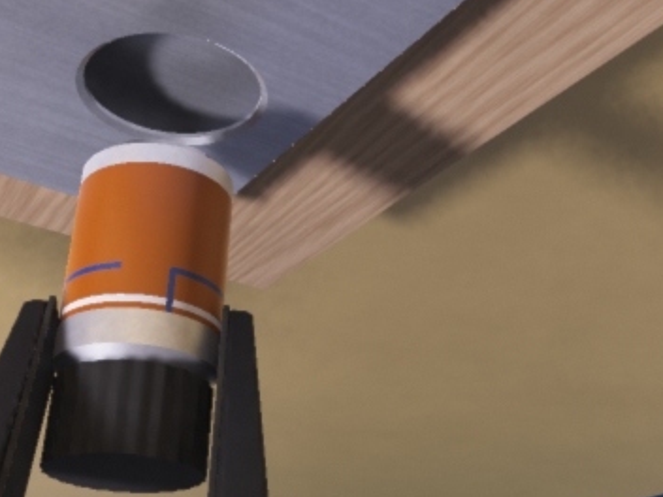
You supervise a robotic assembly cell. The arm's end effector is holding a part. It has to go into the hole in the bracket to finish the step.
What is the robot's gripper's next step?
It's lined up and straight, so guide it straight in.
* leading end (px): (160, 171)
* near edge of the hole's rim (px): (178, 38)
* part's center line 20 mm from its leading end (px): (146, 290)
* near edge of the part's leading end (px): (163, 139)
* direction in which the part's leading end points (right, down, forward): [0.02, -0.88, 0.48]
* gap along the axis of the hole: 14.6 mm
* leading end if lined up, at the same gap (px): (163, 171)
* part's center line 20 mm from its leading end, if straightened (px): (146, 290)
